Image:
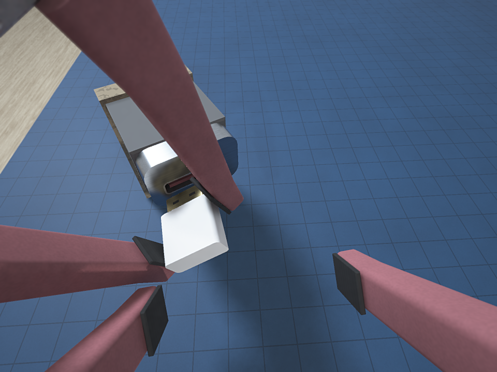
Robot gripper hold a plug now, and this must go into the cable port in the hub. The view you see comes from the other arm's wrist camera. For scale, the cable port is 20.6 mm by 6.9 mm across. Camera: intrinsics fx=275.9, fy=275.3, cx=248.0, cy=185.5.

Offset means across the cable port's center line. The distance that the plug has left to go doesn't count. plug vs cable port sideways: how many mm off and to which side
3.1 mm, left

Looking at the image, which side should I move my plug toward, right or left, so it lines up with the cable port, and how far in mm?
Right, 3.1 mm

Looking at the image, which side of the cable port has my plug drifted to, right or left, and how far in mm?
Left, 3.1 mm

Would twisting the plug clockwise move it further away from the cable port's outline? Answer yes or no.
No

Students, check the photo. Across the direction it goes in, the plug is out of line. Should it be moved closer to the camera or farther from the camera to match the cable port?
Closer

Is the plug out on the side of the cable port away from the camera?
Yes

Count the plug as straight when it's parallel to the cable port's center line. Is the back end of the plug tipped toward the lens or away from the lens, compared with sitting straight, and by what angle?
Toward the lens, 3.6°

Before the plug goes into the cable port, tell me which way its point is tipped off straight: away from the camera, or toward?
Away

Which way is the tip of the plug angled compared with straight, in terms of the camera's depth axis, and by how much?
Away from the camera, 3.6°

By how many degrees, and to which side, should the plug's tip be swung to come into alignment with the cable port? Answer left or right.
15.9 degrees, left
